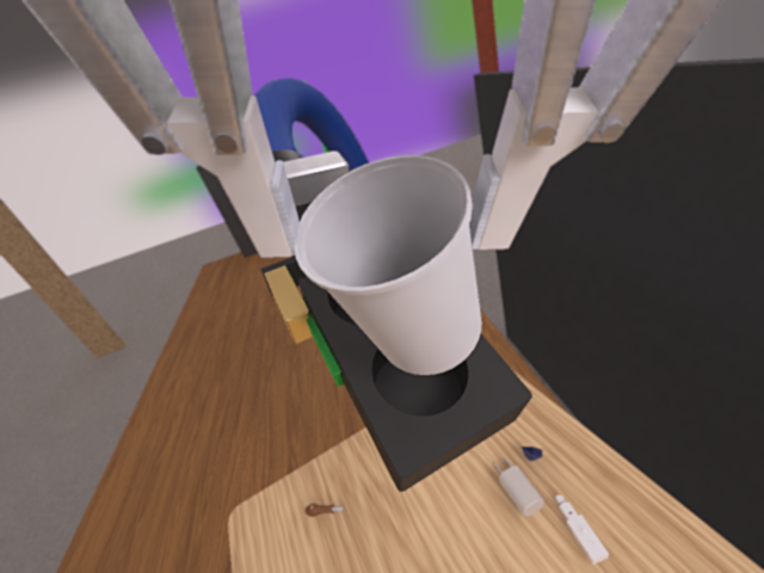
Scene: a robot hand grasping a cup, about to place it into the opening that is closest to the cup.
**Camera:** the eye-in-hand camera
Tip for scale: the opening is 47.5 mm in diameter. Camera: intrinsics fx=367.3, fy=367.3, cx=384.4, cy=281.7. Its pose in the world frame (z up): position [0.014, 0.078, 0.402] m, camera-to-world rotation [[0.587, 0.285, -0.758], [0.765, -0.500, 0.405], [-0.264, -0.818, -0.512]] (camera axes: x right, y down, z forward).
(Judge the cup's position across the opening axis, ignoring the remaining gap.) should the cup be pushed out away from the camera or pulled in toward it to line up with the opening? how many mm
pulled in toward the camera, 2 mm

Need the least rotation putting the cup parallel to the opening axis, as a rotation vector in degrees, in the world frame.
[-14, 9, 6]

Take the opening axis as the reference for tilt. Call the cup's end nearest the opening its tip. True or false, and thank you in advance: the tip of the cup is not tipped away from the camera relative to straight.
False

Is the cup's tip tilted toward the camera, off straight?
No.

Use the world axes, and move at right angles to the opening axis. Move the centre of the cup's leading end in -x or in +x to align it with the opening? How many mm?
0 mm

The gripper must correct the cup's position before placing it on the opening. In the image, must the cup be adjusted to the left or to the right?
To the left

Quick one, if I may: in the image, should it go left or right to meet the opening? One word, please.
left

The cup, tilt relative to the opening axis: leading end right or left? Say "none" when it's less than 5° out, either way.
Right

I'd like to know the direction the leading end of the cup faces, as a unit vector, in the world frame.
[-0.22, 0.25, -0.94]
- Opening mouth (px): [419, 368]
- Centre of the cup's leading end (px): [427, 325]
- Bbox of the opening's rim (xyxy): [372, 327, 468, 415]
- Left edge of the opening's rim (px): [372, 361]
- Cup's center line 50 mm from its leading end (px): [392, 248]
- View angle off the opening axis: 27°
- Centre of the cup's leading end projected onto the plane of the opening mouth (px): [422, 365]
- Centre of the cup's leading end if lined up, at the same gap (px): [424, 328]
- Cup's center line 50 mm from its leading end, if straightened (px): [439, 237]
